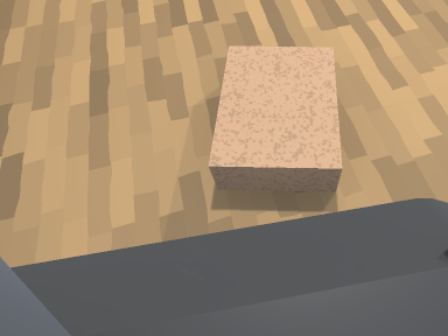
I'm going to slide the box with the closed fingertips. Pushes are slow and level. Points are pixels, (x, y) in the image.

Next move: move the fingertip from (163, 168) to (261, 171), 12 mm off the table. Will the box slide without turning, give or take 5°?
No.
